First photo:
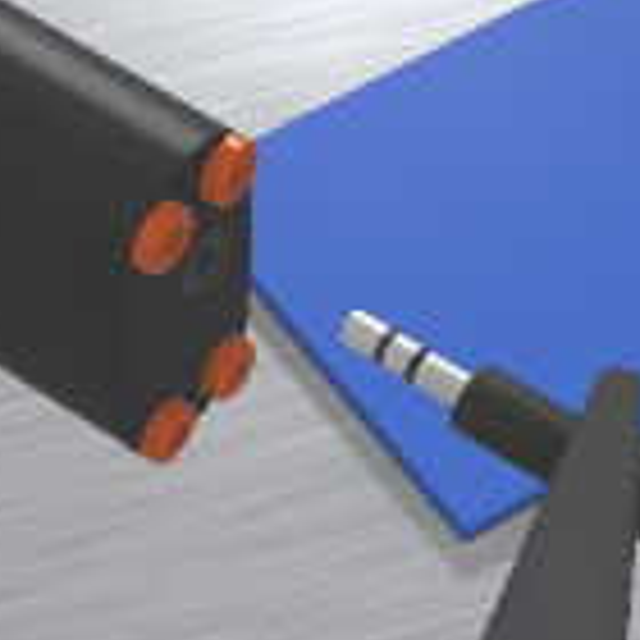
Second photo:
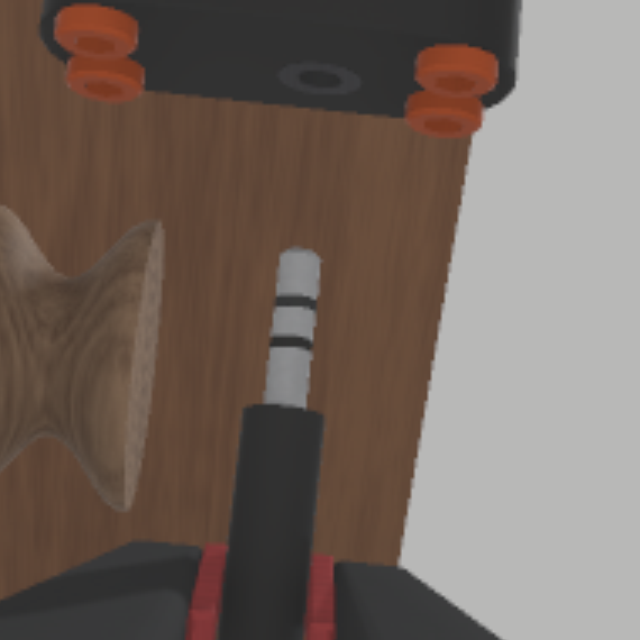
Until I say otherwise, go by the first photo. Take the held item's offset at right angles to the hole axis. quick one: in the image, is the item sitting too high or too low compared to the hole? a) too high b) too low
a

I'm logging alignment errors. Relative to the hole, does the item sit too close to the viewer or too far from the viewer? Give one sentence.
It sits too far from the viewer.

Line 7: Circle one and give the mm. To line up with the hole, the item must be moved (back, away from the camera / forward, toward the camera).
Forward, toward the camera, 1.3 mm
